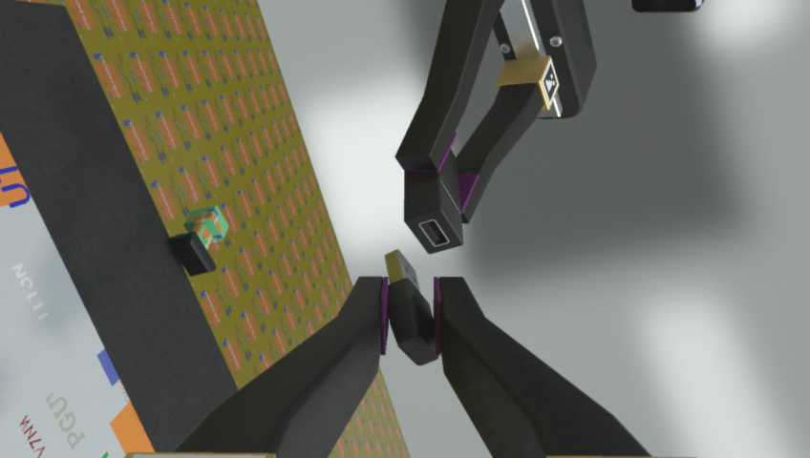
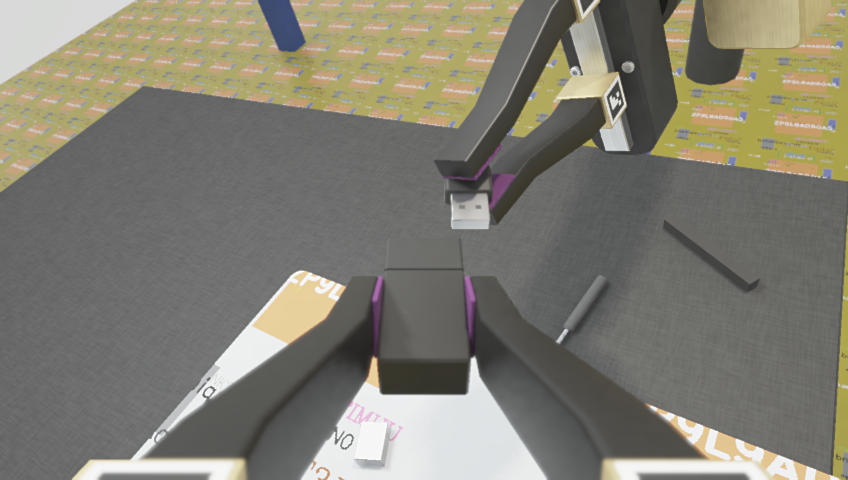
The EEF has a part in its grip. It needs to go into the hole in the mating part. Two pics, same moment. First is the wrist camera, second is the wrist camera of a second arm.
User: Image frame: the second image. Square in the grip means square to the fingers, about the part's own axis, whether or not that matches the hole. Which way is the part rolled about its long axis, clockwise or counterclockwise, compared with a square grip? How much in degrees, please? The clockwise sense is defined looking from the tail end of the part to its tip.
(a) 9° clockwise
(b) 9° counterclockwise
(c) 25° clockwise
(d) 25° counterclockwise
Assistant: d

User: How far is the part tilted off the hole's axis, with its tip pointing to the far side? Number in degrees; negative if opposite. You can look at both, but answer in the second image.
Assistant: 11

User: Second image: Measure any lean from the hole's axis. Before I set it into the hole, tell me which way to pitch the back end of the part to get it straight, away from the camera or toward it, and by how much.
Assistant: Away from the camera by 11°

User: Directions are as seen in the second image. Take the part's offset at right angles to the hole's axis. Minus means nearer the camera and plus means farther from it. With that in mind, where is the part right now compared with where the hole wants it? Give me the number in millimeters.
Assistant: +5.9 mm

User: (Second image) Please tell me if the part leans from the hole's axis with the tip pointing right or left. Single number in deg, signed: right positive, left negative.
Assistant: -1

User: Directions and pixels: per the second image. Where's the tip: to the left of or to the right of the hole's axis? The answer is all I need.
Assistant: right

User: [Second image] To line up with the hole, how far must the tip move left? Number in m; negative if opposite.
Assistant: 0.0146

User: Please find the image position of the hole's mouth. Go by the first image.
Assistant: [434, 233]

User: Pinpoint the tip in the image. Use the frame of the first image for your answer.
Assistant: [400, 262]

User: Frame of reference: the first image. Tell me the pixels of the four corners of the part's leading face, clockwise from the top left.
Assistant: [383, 254], [398, 248], [415, 270], [402, 276]

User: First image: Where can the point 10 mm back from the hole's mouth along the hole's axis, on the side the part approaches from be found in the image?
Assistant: [435, 257]

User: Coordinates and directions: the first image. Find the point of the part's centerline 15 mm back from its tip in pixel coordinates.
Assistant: [409, 304]

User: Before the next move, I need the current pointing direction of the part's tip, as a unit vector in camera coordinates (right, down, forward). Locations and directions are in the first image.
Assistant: [-0.16, -0.70, 0.69]

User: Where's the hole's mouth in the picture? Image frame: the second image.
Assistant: [424, 255]

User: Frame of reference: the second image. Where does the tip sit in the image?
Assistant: [470, 224]

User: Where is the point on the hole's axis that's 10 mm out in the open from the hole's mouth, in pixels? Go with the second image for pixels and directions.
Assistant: [424, 233]

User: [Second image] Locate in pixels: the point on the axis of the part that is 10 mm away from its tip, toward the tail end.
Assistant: [469, 202]

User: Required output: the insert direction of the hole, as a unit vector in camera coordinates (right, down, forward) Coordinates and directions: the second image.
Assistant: [0.00, 0.63, -0.77]

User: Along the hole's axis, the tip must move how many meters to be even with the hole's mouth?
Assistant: 0.0203 m

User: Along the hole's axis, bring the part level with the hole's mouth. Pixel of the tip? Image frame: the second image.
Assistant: [475, 267]

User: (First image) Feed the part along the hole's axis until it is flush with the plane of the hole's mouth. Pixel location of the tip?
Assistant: [401, 210]
